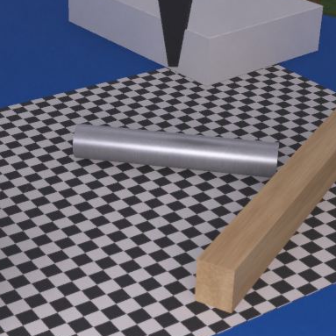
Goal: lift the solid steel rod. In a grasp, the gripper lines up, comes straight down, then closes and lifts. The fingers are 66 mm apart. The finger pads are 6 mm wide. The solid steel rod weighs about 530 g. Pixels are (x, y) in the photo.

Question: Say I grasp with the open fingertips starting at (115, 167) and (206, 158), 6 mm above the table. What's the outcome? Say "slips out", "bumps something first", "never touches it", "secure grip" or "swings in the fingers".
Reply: bumps something first
